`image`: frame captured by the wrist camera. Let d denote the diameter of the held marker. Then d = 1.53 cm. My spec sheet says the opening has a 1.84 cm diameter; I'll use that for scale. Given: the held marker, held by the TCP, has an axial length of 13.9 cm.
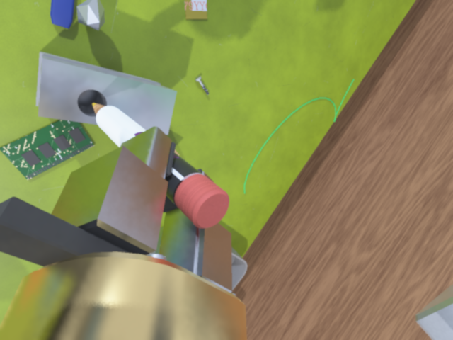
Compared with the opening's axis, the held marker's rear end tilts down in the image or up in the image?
Down

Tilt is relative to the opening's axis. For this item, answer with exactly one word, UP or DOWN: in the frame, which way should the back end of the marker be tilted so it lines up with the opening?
UP

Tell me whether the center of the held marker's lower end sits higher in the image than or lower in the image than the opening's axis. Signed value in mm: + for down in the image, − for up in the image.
-0.2

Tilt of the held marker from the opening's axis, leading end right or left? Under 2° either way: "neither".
Left

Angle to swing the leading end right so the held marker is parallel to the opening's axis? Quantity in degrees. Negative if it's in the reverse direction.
6

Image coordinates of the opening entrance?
(92, 103)

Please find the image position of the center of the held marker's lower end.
(93, 104)

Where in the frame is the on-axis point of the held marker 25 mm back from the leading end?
(105, 114)

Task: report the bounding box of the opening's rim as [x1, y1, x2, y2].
[77, 89, 106, 116]

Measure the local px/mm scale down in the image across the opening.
1.5

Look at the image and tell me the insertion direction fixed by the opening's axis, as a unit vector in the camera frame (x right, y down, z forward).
[-0.53, -0.36, 0.77]

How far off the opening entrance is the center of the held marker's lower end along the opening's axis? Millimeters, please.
Unclear when looking along the axis: roughly 0 to 20 mm. A look from the side would settle it.

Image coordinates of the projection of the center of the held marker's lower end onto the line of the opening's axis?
(93, 104)

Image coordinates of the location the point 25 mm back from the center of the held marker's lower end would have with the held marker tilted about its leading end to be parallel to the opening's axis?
(99, 111)

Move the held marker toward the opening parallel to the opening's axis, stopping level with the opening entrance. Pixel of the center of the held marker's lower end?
(92, 103)
